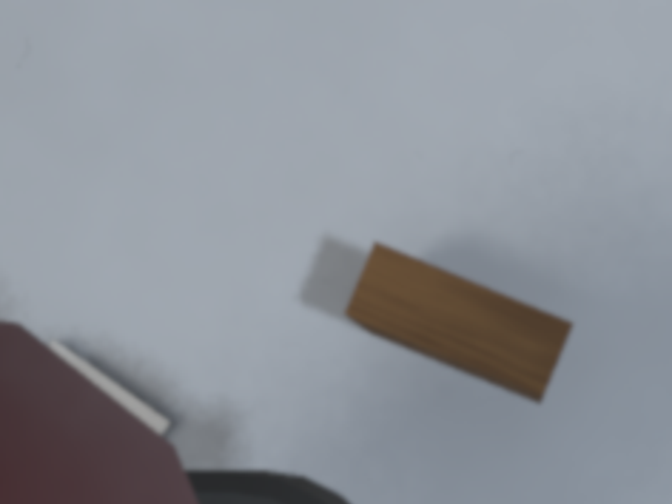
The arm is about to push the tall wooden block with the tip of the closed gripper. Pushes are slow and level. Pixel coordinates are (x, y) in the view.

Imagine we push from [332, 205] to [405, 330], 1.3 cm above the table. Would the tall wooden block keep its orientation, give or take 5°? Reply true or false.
false

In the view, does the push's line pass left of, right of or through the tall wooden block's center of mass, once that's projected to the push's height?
Left of it

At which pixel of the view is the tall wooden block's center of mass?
[463, 328]

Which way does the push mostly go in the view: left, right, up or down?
down
